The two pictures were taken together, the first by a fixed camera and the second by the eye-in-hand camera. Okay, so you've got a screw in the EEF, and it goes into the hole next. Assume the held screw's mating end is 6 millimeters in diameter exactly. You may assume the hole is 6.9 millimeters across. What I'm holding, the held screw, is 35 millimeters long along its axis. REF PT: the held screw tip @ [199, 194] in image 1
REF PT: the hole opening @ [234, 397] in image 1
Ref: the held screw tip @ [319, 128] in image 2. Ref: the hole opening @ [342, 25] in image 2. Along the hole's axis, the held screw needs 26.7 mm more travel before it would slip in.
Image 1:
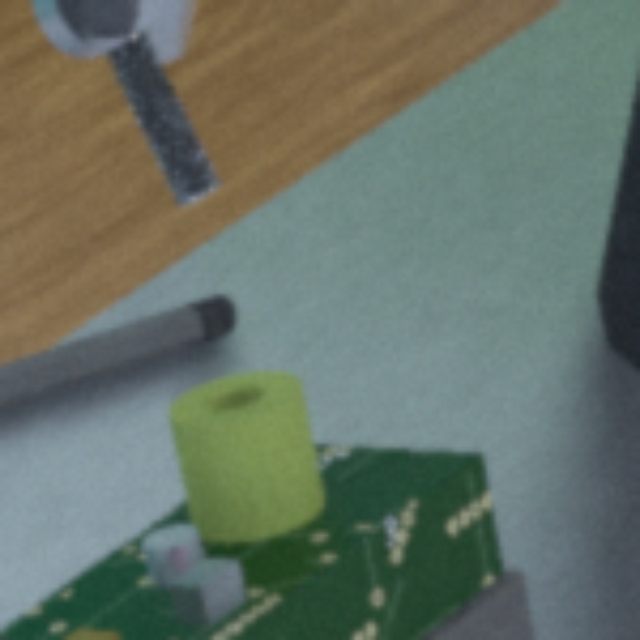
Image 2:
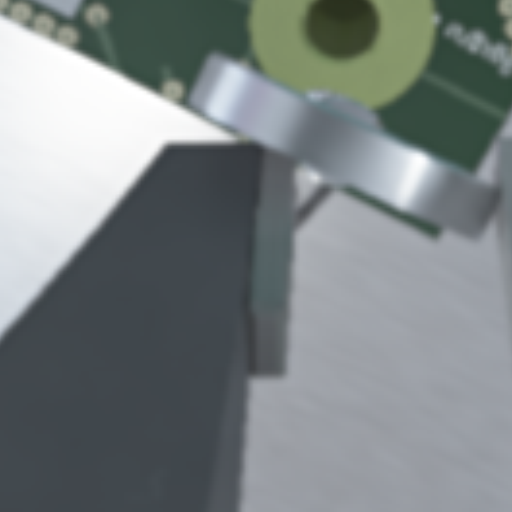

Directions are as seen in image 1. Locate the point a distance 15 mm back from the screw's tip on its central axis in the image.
[144, 82]

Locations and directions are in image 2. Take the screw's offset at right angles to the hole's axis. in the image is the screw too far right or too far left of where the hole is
too far left

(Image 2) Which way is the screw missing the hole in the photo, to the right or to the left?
It's missing it to the left.

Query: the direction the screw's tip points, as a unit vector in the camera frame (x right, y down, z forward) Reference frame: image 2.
[-0.08, -0.02, 1.00]

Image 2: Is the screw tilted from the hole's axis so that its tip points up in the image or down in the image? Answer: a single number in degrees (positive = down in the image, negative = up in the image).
15

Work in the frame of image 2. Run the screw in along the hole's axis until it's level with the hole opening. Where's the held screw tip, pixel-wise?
[325, 37]

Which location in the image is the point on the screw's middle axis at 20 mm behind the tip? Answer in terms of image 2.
[337, 140]

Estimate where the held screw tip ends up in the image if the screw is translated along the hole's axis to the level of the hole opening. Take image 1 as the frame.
[242, 400]

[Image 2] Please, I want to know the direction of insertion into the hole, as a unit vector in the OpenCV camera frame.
[0.01, -0.28, 0.96]

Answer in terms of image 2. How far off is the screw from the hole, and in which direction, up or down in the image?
1 mm down

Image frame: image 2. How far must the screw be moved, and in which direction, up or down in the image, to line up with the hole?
1 mm up

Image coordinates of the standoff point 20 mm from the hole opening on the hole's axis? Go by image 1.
[202, 244]

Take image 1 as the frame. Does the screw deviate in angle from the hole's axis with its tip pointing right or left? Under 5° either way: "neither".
right

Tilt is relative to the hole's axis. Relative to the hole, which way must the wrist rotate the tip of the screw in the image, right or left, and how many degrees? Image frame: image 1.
Left, 14 degrees

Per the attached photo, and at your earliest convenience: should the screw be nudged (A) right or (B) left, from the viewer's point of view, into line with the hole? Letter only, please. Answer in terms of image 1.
B
